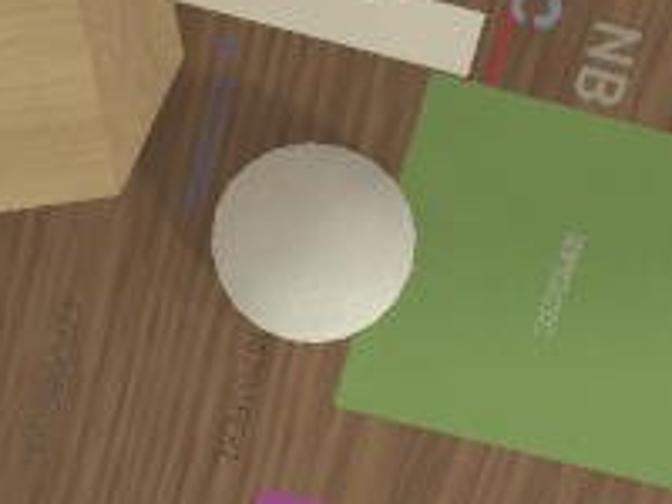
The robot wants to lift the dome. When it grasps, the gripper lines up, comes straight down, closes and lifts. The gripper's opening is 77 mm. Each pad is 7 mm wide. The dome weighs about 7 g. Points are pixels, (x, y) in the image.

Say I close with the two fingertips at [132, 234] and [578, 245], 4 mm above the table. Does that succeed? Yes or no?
Yes
